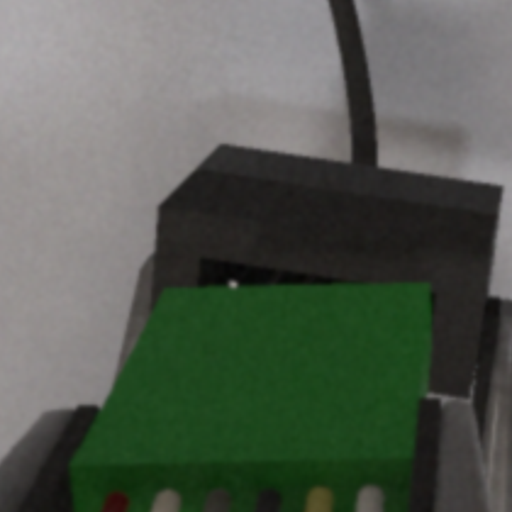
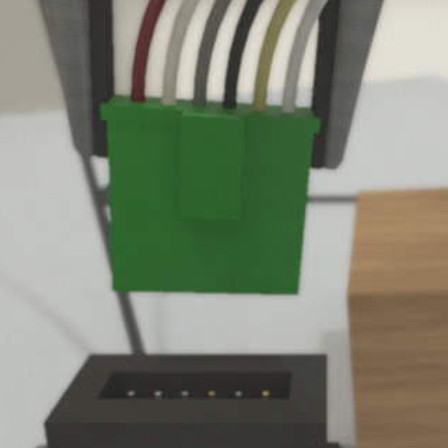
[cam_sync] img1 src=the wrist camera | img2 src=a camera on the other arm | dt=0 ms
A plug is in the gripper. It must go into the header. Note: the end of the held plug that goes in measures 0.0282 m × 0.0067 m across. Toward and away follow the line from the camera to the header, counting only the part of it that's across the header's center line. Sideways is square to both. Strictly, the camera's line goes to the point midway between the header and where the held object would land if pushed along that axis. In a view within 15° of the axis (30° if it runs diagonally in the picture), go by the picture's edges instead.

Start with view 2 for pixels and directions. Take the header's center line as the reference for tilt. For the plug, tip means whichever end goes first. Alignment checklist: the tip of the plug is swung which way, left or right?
left

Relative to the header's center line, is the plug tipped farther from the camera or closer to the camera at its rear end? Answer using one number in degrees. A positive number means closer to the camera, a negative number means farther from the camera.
5

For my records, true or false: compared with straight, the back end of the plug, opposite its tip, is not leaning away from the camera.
True

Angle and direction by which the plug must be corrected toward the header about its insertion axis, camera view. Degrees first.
8° clockwise

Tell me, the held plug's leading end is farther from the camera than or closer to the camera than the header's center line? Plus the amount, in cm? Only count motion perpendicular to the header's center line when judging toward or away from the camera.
Farther, 0.60 cm

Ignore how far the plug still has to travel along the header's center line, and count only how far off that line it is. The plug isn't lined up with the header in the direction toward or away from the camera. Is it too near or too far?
Too far
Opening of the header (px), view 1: (314, 303)
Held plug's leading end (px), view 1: (300, 311)
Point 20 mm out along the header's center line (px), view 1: (267, 393)
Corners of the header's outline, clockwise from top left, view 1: (199, 257), (436, 293), (428, 350), (195, 313)
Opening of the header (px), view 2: (197, 384)
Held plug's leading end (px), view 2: (208, 284)
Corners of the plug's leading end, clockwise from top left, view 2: (119, 271), (295, 276), (298, 296), (111, 292)
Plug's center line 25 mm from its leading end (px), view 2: (213, 131)
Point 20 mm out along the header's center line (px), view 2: (188, 266)
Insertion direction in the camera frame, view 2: [0.00, 0.95, 0.31]
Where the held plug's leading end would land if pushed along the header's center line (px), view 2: (213, 362)
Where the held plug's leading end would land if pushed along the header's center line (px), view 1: (330, 256)

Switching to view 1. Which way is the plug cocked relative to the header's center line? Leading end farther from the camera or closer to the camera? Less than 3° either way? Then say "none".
none
